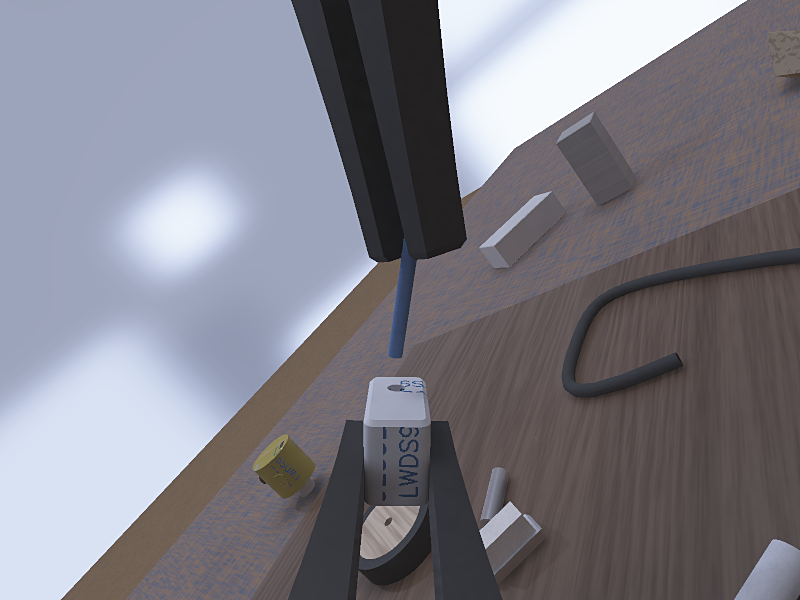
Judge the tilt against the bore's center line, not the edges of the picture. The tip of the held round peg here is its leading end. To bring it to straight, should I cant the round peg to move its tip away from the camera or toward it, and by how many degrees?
Tip toward the camera, 9.1°

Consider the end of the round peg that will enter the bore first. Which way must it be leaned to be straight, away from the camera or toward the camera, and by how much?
Toward the camera, 9.1°

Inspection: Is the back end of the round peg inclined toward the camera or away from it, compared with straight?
The back end is inclined 9.1° toward the camera.

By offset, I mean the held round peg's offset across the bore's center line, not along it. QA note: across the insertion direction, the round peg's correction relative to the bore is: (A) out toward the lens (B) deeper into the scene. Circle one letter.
B

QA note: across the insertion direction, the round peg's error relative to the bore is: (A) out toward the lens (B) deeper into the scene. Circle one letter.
A

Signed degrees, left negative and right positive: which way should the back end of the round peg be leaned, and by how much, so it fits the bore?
-6.9°
